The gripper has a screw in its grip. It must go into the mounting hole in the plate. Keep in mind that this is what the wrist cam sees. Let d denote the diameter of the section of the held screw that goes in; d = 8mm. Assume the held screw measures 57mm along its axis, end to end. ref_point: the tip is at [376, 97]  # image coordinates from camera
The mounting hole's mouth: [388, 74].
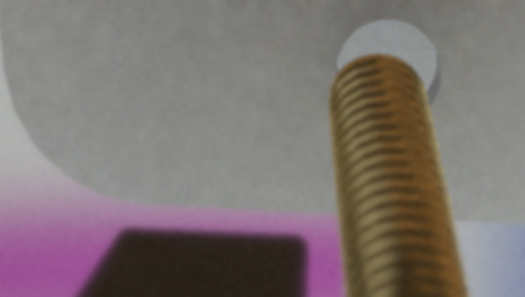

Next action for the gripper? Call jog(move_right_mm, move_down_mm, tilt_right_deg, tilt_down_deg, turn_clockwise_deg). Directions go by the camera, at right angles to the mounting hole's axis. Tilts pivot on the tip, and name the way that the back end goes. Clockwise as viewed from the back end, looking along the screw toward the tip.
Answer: jog(1.2, 0.0, -3, -14, 0)
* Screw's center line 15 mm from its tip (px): [392, 201]
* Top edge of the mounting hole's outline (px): [387, 19]
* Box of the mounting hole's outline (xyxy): [336, 19, 441, 126]
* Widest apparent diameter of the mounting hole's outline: 107 px
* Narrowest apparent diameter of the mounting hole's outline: 104 px
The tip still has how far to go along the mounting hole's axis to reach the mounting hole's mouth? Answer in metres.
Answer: Hard to tell when looking along the axis: about 0.0030 to 0.0150 m. A look from the side would help.
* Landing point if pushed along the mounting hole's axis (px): [375, 74]
